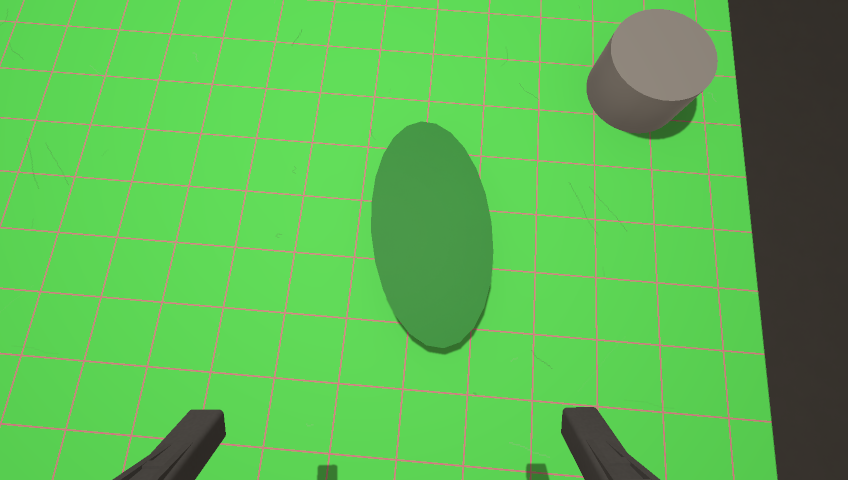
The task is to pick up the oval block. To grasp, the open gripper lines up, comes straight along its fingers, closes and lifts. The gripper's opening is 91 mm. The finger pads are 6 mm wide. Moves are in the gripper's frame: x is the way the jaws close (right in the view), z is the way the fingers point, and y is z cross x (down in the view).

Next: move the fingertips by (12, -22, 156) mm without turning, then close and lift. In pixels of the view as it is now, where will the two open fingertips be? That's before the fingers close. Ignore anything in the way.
(355, 236) and (501, 235)

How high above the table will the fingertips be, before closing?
12 mm

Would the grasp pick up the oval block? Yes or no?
Yes
